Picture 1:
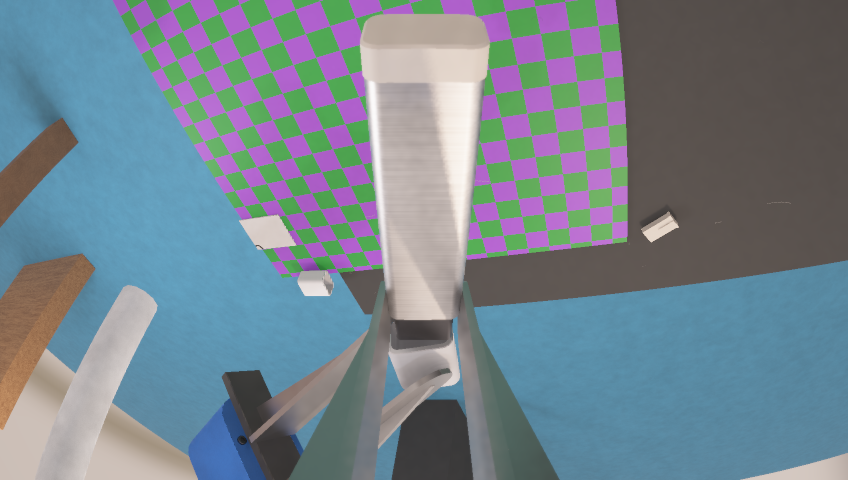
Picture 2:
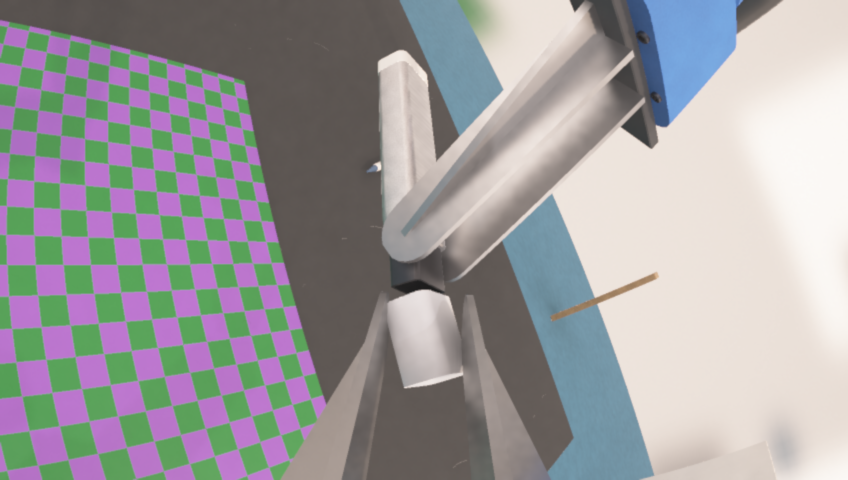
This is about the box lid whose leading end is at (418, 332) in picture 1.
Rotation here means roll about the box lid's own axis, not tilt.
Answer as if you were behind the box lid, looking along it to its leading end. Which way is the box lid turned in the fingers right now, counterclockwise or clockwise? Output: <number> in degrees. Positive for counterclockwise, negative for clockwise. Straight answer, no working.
26

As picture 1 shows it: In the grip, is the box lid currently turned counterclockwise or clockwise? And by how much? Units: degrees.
26° clockwise

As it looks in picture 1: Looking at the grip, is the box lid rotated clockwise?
yes

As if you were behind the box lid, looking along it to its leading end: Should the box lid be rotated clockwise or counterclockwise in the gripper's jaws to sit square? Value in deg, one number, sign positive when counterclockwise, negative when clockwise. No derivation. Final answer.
-26
